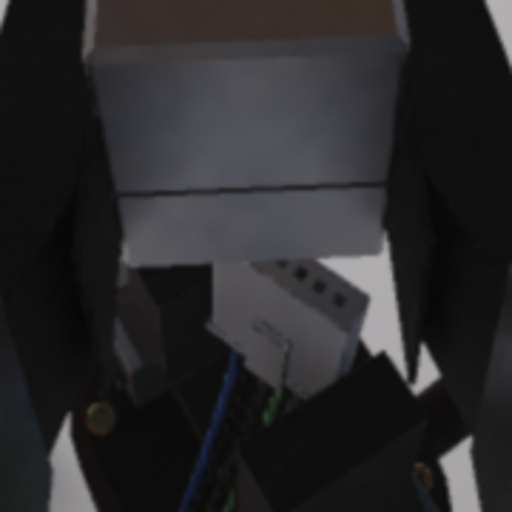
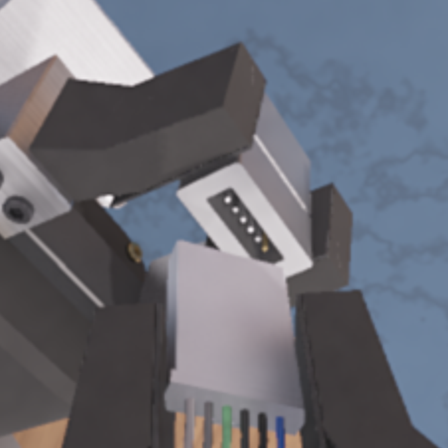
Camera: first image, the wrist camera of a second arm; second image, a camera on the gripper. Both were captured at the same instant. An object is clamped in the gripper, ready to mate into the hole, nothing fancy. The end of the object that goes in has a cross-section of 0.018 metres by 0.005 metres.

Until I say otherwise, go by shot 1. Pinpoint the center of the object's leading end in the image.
[291, 267]
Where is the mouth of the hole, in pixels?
[252, 204]
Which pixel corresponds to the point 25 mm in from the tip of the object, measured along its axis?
[281, 342]
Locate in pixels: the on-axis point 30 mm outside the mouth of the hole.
[257, 333]
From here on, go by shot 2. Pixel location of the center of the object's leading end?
[226, 264]
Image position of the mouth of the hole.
[246, 230]
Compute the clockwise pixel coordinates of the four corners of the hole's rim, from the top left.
[204, 199], [231, 186], [286, 259], [260, 270]
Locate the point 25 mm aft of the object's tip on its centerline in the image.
[234, 383]
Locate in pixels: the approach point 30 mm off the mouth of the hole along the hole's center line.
[236, 360]
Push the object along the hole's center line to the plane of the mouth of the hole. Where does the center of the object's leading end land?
[231, 215]
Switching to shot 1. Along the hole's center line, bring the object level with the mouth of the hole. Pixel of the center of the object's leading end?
[291, 207]
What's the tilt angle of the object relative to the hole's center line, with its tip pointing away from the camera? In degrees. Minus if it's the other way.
-5.9
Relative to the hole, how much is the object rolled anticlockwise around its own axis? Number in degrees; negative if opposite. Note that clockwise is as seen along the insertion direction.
37.4
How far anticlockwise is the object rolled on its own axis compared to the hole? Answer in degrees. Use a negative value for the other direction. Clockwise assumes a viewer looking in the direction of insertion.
37.4
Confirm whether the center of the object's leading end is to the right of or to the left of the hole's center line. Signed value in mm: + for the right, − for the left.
4
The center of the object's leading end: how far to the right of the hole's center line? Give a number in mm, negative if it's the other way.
4
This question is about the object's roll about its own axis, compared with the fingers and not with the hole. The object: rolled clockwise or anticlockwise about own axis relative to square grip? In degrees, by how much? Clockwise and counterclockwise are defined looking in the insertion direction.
Clockwise, 23.2°
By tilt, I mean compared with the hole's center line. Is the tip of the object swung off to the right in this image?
Yes.
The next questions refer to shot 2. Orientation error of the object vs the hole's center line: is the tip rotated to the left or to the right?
Left
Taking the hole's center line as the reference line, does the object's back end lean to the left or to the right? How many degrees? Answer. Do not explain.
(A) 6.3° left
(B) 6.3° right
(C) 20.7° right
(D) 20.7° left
B
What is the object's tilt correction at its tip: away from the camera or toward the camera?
The tip needs 1.6° toward the camera.
